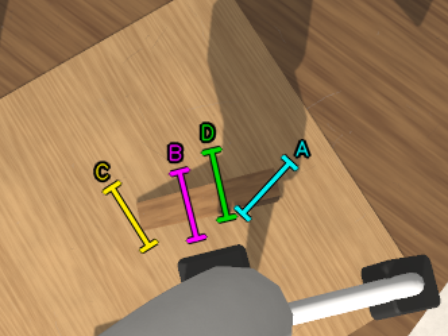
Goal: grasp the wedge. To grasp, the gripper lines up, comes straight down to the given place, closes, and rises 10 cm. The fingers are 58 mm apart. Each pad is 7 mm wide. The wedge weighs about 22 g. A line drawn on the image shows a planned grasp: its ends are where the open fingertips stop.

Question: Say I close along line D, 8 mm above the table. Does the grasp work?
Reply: Yes
